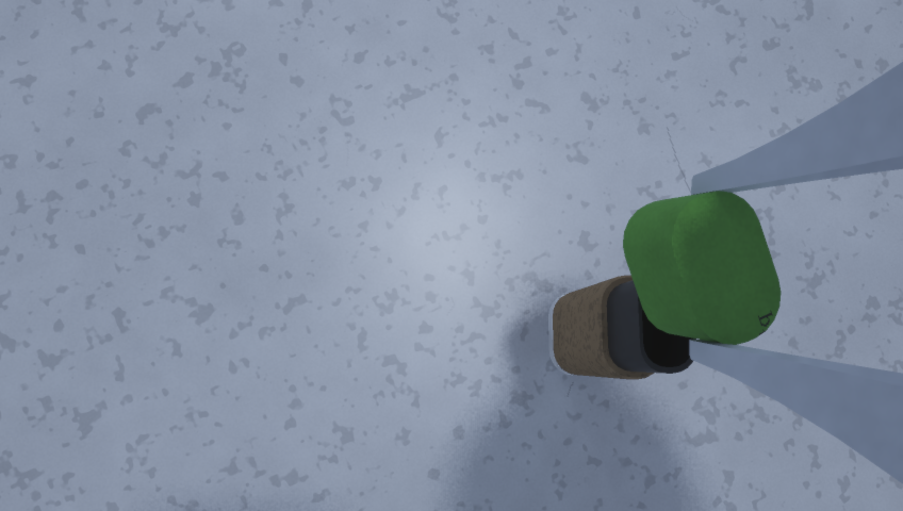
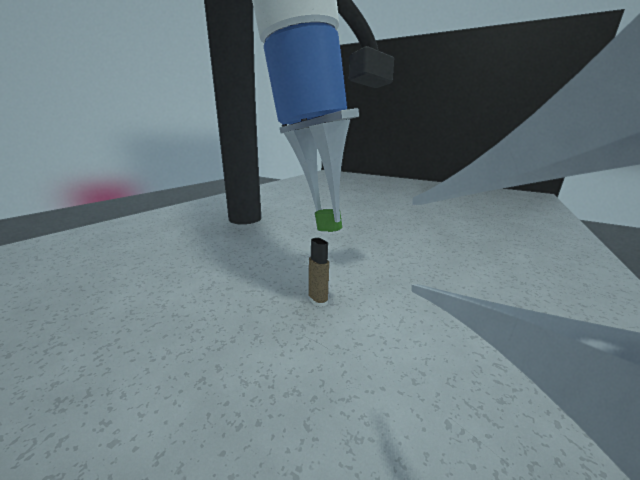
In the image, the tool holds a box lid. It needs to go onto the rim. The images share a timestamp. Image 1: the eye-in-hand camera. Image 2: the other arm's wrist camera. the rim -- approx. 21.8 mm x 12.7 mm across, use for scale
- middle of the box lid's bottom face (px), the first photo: [671, 267]
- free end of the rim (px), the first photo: [667, 322]
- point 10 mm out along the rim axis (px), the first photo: [687, 320]
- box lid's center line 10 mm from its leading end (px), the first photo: [700, 267]
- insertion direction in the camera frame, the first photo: [-0.10, 0.14, 0.98]
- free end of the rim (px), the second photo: [319, 241]
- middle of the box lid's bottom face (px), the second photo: [329, 228]
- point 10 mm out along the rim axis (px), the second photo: [319, 232]
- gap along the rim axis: 16 mm
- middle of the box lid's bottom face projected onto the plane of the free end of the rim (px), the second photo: [329, 243]
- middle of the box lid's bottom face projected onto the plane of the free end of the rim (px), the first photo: [641, 276]
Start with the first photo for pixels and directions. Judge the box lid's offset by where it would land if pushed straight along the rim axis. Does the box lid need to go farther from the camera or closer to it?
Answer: Farther from the camera, by 3 mm.
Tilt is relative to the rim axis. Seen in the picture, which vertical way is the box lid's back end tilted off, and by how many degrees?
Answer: Down, 9°
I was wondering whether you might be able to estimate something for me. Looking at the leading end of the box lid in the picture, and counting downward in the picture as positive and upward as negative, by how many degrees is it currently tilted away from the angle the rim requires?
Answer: -9°
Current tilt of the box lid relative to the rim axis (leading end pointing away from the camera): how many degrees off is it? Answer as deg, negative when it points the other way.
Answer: -6
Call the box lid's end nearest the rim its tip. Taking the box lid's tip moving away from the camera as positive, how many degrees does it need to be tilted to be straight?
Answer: 6°
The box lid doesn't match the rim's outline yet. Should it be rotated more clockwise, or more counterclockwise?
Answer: It should be rotated more clockwise.
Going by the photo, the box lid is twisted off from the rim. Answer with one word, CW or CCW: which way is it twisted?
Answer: CCW
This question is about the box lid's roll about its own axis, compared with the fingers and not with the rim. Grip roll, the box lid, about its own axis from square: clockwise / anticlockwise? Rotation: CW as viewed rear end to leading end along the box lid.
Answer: anticlockwise
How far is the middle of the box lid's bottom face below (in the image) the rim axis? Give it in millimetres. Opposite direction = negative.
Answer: -11
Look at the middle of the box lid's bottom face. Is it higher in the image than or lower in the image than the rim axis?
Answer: higher
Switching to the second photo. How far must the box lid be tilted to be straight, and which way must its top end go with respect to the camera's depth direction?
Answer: 2 degrees, top end toward the camera
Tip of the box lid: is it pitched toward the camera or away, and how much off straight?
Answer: Toward, 2°
